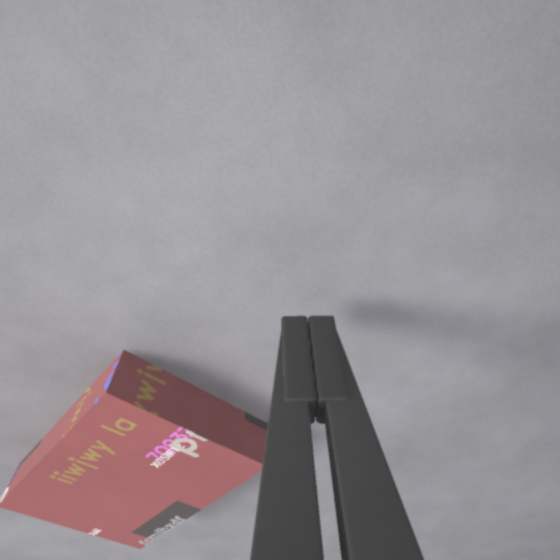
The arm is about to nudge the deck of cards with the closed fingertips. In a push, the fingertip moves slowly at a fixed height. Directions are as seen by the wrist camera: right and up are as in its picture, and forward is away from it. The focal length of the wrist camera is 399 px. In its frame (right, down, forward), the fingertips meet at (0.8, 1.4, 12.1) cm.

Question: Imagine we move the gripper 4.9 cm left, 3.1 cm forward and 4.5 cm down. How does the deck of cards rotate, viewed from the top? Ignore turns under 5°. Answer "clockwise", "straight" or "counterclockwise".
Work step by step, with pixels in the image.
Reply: The push goes from (307, 327) to (173, 436).
In the image, it goes mostly left.
The center of mass is at (133, 464). Projected to the push's height, it's at (130, 473).
The push's line passes through the center of mass.
Pushing left, through the center of mass, slides it with almost no turn.
Answer: straight

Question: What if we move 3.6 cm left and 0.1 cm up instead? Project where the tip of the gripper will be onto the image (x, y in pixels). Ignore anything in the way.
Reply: (190, 324)

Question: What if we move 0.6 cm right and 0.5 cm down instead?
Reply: (326, 343)

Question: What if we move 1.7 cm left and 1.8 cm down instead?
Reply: (251, 386)

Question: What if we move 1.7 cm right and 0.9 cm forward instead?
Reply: (356, 324)
